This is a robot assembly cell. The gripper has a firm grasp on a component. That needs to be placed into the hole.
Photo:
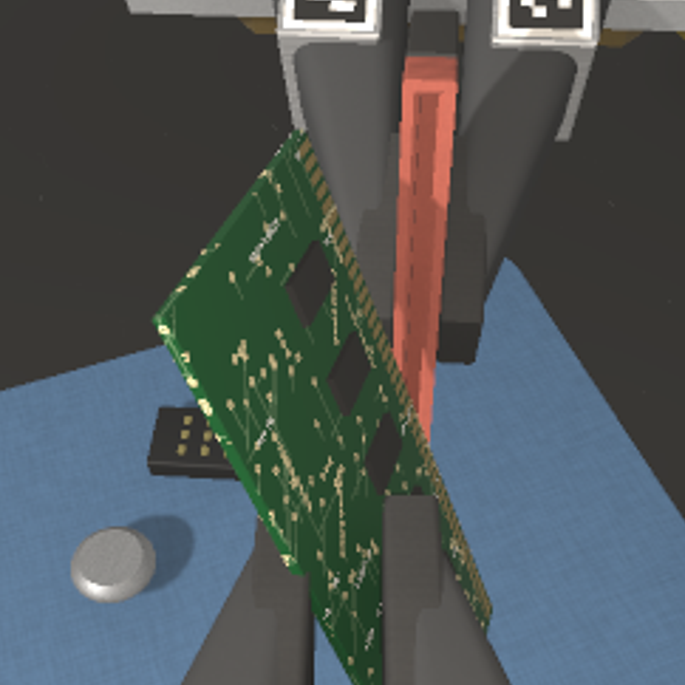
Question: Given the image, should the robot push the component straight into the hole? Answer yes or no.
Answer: No. Tilt the component's back end 11.1° to the right, pivoting on its leading end. Turn it 21.3° clockwise, as seen from its back end. Then push it straight in.
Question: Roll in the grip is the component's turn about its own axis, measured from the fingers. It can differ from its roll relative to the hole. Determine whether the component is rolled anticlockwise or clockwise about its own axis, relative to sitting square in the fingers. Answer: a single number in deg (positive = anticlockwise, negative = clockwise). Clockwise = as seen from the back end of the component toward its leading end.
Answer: 20.9
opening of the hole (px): (412, 380)
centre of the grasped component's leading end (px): (410, 409)
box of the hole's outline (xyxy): [396, 108, 437, 560]
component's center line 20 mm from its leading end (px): (376, 497)
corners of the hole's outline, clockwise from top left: (418, 108), (437, 109), (408, 560), (396, 560)
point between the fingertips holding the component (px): (348, 543)
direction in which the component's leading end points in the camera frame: [0.28, -0.66, 0.69]
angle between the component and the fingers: 16.0°
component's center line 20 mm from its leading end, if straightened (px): (403, 503)
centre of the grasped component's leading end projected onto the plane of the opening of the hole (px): (412, 380)
